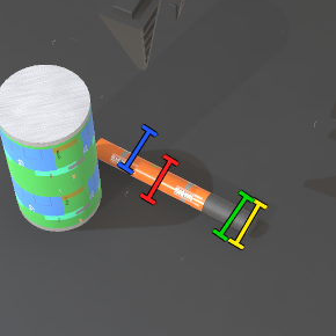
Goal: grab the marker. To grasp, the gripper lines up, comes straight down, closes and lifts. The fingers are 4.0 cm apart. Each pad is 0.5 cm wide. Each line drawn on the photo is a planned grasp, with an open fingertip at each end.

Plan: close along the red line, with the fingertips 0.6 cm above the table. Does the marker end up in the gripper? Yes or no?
Yes
